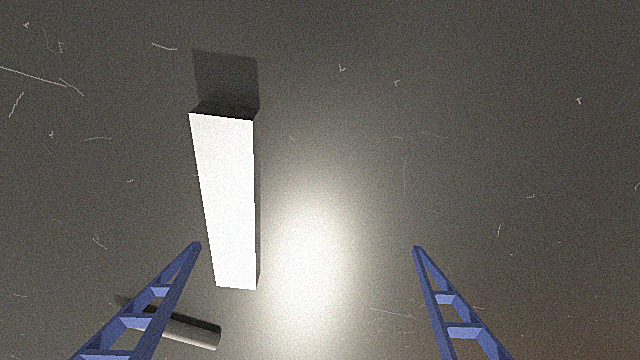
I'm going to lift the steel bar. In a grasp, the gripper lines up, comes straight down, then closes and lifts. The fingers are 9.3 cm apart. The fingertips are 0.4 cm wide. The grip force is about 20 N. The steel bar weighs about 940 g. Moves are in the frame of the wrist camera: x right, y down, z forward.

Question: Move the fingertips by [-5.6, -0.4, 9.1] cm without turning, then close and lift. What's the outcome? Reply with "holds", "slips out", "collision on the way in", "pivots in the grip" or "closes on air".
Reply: holds
